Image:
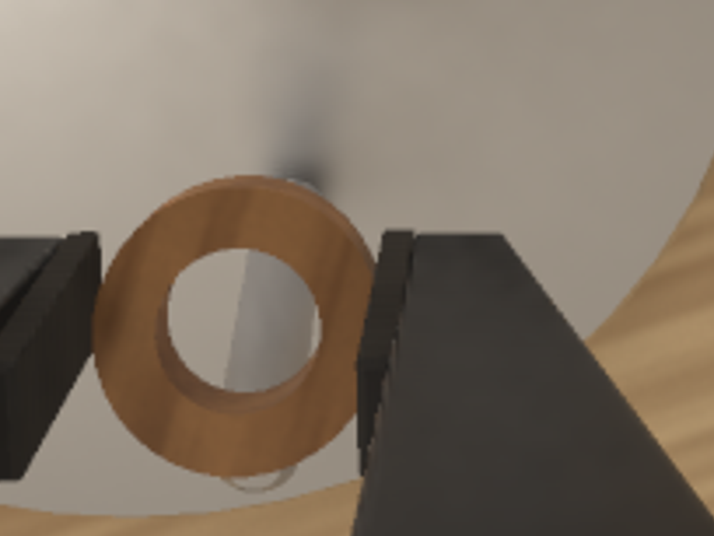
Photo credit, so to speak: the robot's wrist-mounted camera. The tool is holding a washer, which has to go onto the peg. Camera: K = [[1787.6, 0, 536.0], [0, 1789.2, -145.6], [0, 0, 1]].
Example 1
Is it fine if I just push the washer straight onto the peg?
No. Swing the washer's back end 3° to the right and 20° further from the camera, pivoting on its leading end. Shift the washer 2 mm to the right and 14 mm further from the camera. Then slide it straight on.
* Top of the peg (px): (253, 465)
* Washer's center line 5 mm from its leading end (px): (238, 330)
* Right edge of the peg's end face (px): (280, 469)
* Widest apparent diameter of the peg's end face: 55 px
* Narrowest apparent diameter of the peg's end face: 46 px
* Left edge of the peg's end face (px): (226, 462)
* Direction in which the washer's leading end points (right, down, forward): [-0.06, 0.04, 1.00]
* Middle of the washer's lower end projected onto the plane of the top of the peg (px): (252, 278)
